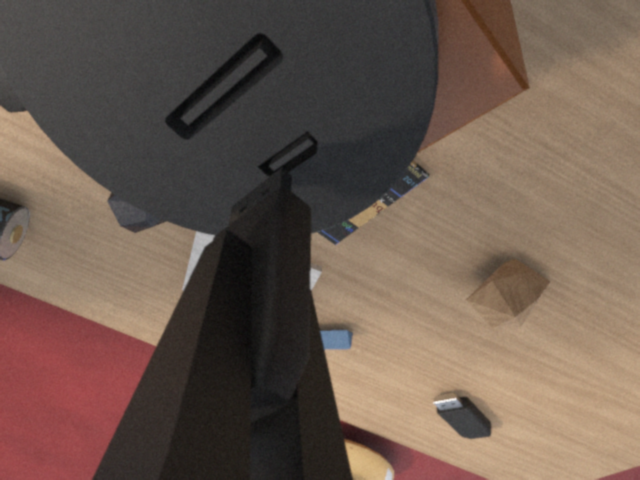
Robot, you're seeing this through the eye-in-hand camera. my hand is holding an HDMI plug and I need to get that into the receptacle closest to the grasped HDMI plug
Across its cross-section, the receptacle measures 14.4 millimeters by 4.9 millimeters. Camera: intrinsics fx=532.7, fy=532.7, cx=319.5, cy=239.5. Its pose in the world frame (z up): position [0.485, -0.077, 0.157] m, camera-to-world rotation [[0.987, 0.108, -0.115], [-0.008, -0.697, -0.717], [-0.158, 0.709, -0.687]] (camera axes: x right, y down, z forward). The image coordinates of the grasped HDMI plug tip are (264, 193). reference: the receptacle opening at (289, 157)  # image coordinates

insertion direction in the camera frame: [0.16, -0.71, 0.69]
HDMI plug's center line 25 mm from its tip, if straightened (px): (229, 293)
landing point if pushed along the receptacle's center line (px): (272, 170)
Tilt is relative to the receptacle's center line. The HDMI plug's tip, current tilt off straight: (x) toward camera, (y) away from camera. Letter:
y
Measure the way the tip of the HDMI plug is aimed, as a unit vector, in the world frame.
[-0.16, -0.03, -0.99]
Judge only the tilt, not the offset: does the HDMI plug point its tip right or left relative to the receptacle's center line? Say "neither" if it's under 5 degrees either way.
left
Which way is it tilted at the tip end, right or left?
left
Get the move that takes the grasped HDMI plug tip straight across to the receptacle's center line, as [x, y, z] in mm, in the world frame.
[3.7, 3.6, 0.0]
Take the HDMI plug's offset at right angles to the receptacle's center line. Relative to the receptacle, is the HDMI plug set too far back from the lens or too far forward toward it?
Too far back from the lens, 4.6 mm.
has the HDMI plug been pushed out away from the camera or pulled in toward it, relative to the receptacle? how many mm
pushed out away from the camera, 4.6 mm
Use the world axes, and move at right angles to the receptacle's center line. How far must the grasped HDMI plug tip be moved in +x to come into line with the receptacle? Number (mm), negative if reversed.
3.7
